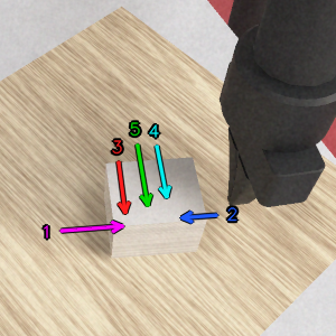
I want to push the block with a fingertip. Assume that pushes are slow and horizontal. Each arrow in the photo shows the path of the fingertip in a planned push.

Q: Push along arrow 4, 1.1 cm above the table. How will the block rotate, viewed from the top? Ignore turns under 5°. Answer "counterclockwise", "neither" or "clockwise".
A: clockwise
